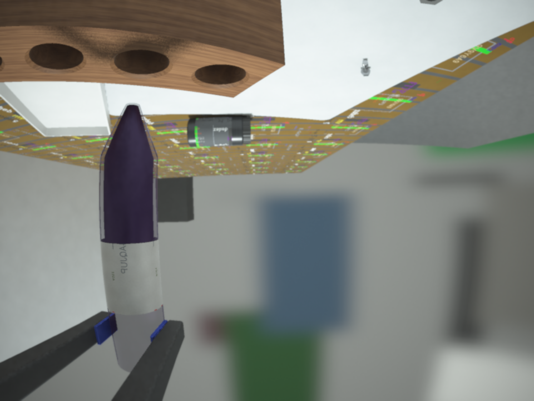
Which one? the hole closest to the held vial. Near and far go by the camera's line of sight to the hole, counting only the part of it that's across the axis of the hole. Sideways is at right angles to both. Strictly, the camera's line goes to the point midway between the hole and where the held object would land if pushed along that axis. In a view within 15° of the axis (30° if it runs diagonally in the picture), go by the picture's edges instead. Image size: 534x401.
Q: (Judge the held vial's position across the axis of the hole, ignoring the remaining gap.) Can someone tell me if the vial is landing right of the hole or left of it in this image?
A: It's landing left of it.

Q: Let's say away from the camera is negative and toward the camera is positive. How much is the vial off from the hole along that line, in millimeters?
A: +4.4 mm

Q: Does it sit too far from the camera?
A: No.
